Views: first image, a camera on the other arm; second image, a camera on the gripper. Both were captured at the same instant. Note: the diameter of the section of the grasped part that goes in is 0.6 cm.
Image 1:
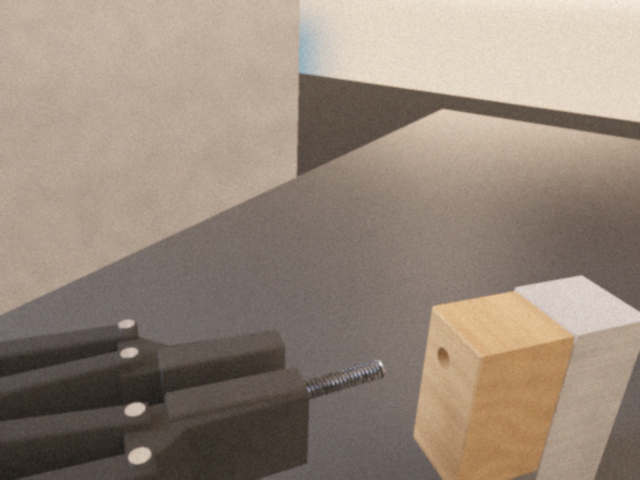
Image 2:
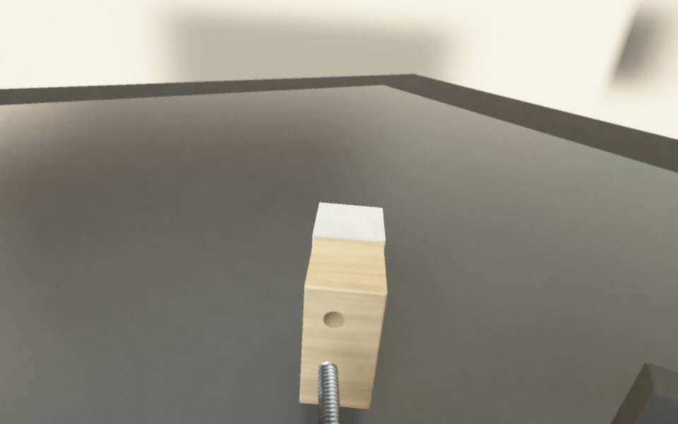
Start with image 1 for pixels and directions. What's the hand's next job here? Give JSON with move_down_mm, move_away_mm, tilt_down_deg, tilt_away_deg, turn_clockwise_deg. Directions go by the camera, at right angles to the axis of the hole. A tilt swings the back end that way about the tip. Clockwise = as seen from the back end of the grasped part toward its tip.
{"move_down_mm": 1.1, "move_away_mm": 0.4, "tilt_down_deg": -3, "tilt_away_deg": 4, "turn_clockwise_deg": 0}
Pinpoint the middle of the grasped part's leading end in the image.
(380, 368)
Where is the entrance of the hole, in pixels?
(443, 358)
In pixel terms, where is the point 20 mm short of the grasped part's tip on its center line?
(323, 385)
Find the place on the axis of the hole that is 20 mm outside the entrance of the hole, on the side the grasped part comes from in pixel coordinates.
(388, 370)
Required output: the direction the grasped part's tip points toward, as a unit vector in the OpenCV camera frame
[0.90, -0.15, 0.41]
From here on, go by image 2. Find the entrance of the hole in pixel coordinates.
(333, 319)
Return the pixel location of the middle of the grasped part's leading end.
(327, 367)
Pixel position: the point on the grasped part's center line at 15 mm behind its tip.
(329, 410)
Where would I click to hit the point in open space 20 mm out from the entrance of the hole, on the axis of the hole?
(329, 363)
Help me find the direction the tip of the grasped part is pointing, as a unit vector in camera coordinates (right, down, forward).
[-0.05, -0.45, 0.89]
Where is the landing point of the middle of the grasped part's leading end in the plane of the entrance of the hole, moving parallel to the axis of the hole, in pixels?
(332, 317)
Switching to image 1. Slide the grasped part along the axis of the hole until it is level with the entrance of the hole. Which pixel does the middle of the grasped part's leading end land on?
(443, 355)
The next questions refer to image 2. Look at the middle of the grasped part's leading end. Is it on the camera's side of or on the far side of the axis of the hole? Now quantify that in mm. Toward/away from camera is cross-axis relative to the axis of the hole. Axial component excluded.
Camera's side, 1 mm
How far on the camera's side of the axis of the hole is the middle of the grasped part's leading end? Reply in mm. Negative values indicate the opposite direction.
1
